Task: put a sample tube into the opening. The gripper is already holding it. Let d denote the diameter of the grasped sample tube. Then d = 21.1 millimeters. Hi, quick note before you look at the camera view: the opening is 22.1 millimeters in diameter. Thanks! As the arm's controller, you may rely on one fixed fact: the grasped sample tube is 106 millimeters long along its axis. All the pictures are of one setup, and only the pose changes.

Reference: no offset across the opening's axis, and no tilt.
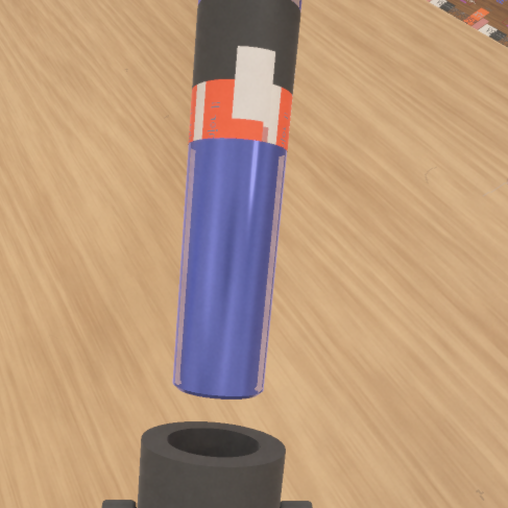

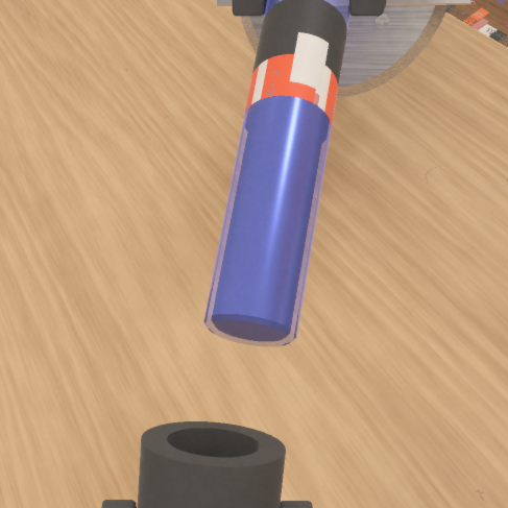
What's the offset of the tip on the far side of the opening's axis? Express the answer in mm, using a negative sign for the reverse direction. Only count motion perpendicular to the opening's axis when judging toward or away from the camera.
-2
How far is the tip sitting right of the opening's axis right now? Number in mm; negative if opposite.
6
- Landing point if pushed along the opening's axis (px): [238, 445]

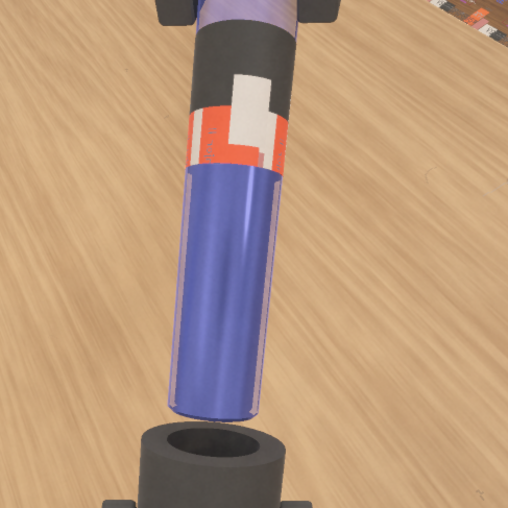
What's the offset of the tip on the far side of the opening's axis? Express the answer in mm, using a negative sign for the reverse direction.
-2
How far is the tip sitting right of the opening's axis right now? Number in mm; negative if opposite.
-1
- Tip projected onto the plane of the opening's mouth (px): [210, 443]

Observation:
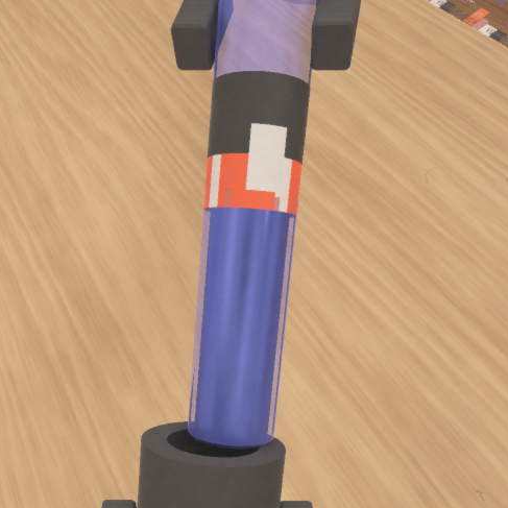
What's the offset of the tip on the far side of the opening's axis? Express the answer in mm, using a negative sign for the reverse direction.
5
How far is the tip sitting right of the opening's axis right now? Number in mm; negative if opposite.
4
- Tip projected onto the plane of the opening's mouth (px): [230, 436]

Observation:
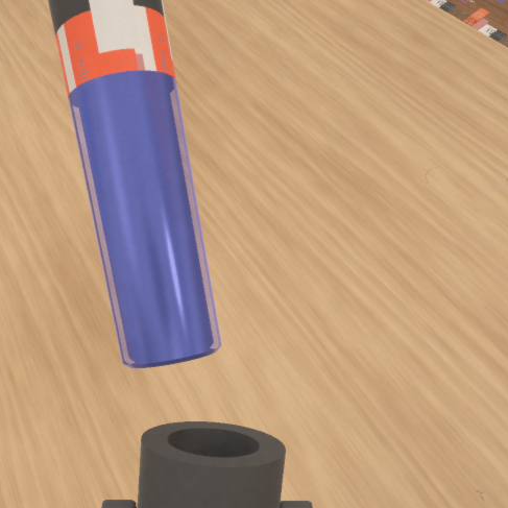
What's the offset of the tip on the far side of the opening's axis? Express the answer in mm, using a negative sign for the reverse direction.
-11
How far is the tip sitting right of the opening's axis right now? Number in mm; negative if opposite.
-10
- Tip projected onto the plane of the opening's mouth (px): [166, 453]

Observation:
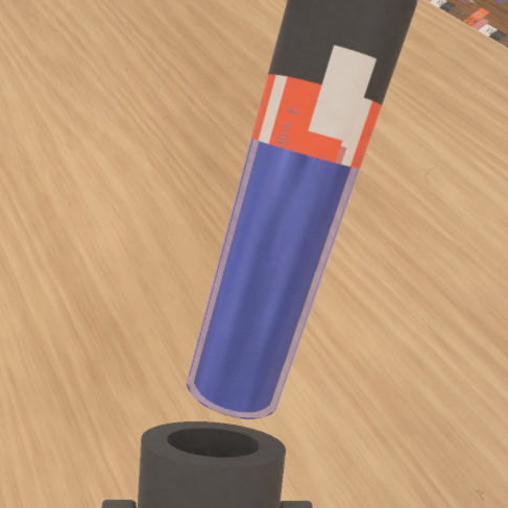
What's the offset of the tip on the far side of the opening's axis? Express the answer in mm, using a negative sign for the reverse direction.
-4
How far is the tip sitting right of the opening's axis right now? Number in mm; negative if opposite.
3
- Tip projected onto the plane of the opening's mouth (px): [226, 448]
